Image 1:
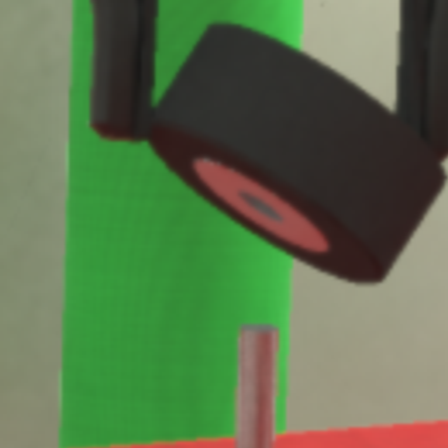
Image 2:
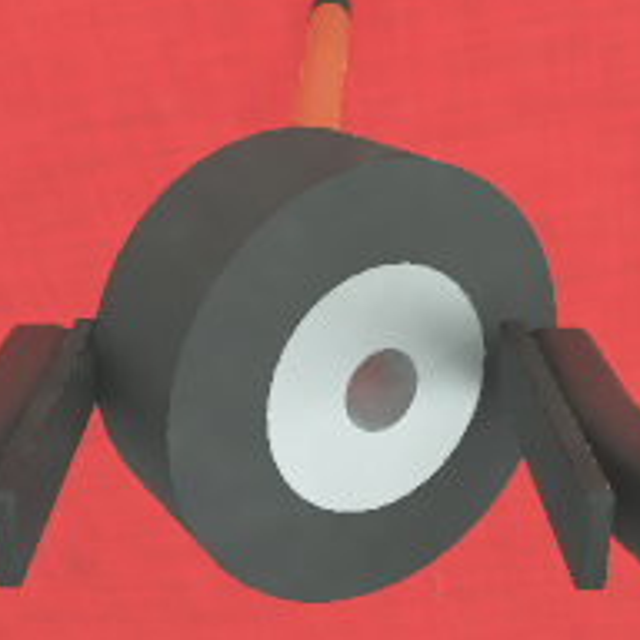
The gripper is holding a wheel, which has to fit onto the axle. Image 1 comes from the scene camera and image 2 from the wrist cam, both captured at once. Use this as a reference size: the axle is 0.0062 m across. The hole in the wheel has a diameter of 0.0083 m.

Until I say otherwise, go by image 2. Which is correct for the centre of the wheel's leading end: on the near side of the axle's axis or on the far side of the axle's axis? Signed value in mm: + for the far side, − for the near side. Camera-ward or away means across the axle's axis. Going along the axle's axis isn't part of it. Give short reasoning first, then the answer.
Image 2: leading end at (283, 329), axle at (292, 267)
Image 1: leading end at (260, 206), axle at (259, 327)
Let g be the gap along the axis, d the offset away from image 2's camera, and s the offset to the right in image 2
s ≈ 0.0 mm
In image 2 it looks 6.7 mm out along the axis: 0.56 g + 0.83 d = 6.7
In image 1 it looks 18.5 mm out along the axis: 0.97 g - 0.22 d + 0.02 s = 18.5
Solving: g = 18.1 mm, d = -4.2 mm
Answer: -4.2
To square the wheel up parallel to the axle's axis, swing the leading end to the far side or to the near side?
near side
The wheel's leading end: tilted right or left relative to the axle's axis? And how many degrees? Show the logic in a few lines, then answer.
Leading end at (283, 329)
10 mm back along its center line: (332, 360)
If it were straight, that would be at (274, 389)
The difference has a component of 53.5 px right
At about 9.94 px/mm, that's 53.5 / 9.94 = 5.4 mm
Its back end leans asin(5.4 / 10) = 33° that way, so its leading end points left
Answer: left, 33°
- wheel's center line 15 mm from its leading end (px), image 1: (313, 126)
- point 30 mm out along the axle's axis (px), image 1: (266, 134)
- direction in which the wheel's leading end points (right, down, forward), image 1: [-0.54, 0.83, -0.13]
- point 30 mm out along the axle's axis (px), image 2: (267, 433)
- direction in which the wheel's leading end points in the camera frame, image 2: [-0.51, -0.28, 0.81]
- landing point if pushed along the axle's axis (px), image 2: (296, 239)
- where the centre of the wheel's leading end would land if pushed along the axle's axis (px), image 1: (256, 321)
